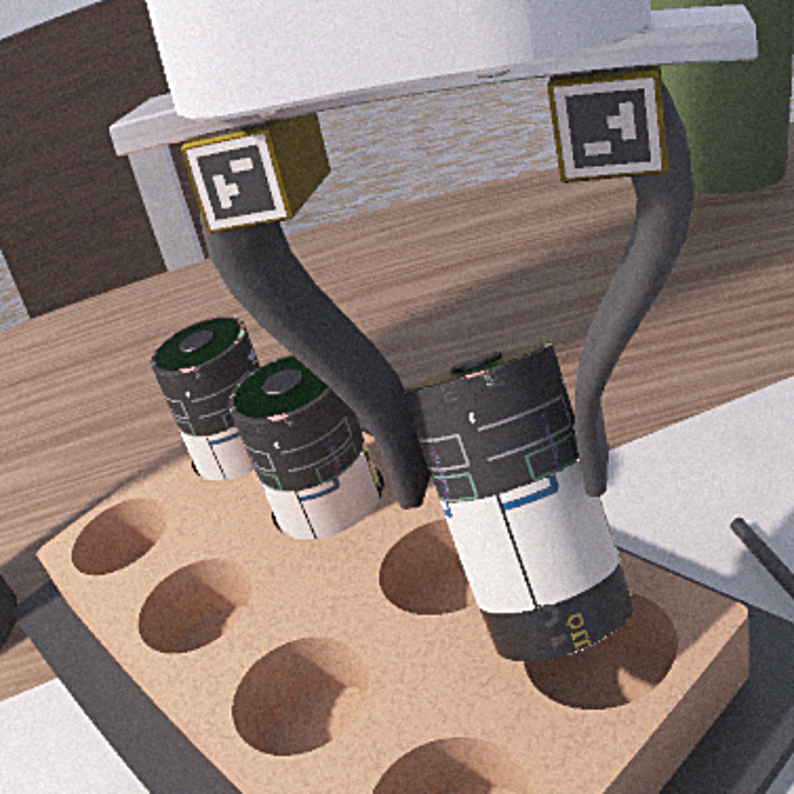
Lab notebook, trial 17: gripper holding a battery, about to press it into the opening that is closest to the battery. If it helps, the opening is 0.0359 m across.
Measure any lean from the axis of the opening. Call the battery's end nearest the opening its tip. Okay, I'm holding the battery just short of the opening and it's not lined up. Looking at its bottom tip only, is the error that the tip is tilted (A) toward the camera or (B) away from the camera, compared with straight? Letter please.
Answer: A
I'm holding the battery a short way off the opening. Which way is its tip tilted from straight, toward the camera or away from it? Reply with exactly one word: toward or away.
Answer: toward
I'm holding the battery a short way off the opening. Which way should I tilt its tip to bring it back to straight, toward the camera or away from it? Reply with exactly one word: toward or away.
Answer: away
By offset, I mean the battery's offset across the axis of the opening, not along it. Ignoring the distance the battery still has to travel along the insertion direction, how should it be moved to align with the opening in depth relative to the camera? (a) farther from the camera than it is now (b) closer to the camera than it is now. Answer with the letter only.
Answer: b
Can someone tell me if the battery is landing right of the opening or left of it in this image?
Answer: It's landing left of it.
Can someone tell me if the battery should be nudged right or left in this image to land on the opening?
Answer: It should be nudged right.
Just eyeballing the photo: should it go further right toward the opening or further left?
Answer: It should go further right.
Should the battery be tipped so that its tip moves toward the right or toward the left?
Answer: Its tip should move toward the left.
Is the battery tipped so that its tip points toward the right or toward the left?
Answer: Its tip points toward the right.
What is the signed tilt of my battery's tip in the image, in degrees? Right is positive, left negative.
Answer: 6°
